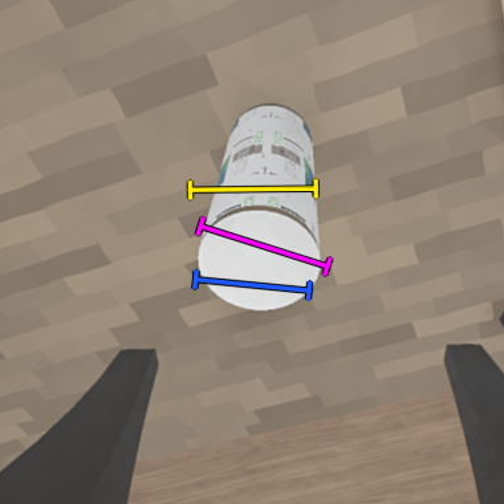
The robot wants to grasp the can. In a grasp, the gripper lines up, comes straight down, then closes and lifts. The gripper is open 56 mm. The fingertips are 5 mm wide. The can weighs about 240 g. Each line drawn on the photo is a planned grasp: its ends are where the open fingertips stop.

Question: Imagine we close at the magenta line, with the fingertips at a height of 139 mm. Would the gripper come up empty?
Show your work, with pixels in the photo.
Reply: Open fingertips: (200, 226) and (327, 266)
Way in: clear.
Between the pads: nothing. They close 5 mm short of it.
Answer: Yes
